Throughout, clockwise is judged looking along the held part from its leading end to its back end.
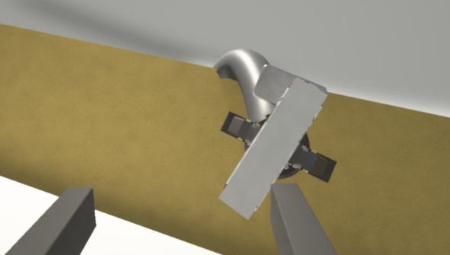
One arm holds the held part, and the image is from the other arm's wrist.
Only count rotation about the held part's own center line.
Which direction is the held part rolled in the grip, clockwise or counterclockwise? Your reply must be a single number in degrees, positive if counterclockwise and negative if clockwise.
-8

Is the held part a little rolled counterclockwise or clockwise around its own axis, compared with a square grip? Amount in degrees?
Clockwise, 8 degrees
